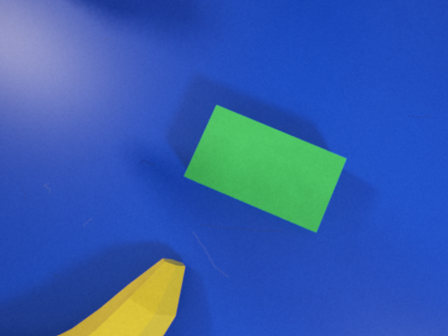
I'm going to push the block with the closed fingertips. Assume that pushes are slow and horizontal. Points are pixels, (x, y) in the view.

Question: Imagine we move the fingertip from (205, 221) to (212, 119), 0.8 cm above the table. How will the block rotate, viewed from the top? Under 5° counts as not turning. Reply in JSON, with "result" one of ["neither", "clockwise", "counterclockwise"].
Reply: {"result": "clockwise"}
